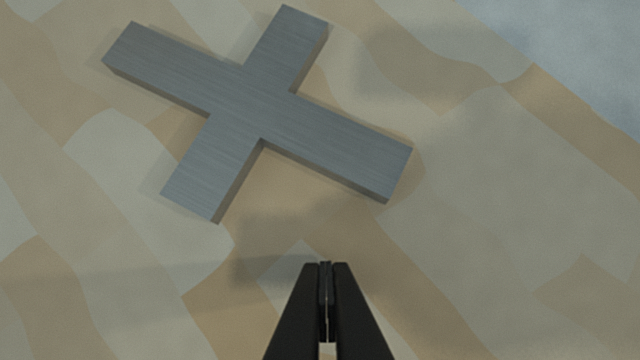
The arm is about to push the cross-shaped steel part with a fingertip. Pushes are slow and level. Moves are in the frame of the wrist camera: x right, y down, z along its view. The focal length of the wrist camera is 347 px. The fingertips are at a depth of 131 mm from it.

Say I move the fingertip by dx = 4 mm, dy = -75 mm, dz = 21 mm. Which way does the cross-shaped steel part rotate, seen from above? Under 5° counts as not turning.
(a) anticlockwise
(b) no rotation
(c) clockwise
a
